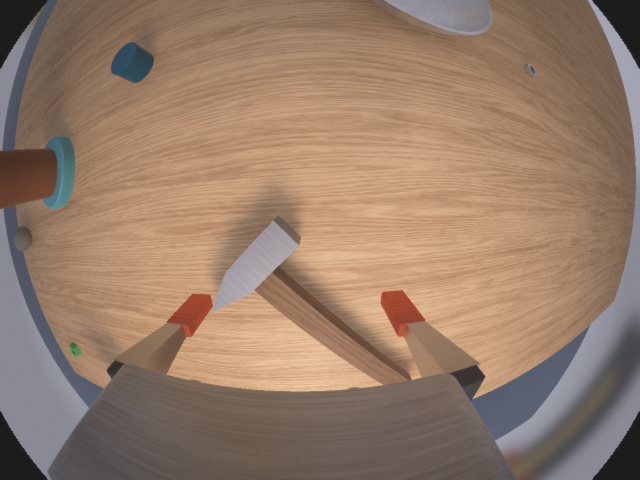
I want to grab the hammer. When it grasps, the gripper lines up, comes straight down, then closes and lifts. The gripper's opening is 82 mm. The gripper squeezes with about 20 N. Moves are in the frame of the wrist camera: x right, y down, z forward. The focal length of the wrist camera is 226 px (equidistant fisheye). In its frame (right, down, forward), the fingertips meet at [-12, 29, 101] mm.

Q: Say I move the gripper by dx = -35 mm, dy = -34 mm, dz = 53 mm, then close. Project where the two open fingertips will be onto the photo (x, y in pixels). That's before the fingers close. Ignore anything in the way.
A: [201, 234] and [310, 231]

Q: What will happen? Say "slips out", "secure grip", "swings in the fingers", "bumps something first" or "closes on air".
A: slips out
